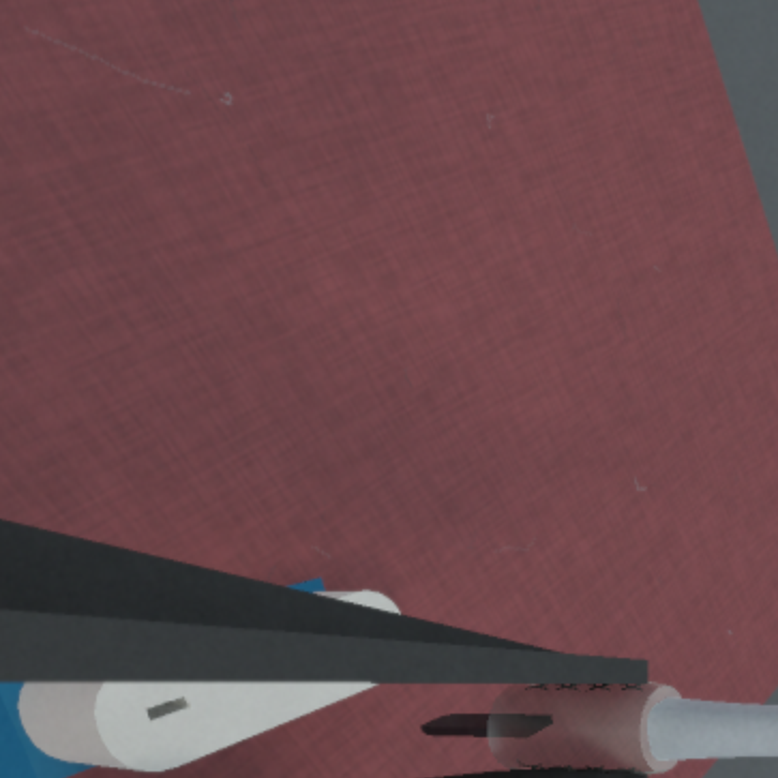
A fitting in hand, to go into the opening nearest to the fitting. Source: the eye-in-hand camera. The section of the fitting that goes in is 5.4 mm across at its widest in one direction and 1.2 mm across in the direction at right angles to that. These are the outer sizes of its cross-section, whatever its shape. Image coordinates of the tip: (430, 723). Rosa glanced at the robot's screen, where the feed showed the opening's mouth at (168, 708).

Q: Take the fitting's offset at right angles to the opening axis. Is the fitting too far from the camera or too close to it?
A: Too close to the camera, by 1.3 mm.
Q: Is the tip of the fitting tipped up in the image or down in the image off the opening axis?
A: down
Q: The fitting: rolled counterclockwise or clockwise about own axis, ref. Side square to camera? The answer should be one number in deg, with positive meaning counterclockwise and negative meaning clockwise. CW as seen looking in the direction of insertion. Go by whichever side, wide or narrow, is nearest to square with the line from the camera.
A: 21
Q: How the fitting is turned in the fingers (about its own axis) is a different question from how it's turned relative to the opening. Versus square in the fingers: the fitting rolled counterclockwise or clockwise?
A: counterclockwise
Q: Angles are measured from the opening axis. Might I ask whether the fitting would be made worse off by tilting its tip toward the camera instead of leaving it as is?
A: Yes
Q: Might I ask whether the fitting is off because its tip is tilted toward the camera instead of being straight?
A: Yes
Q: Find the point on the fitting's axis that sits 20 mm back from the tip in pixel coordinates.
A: (557, 726)
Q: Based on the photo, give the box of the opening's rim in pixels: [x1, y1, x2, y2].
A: [147, 696, 189, 720]
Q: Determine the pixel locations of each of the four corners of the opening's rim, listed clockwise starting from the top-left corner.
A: (147, 709), (185, 696), (189, 707), (151, 720)
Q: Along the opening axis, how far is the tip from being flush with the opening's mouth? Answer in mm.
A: 62.7 mm
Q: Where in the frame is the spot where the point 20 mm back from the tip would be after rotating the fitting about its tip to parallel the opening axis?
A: (545, 732)
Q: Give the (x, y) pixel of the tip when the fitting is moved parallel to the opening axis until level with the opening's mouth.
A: (160, 705)
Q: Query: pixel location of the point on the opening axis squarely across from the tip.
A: (438, 727)
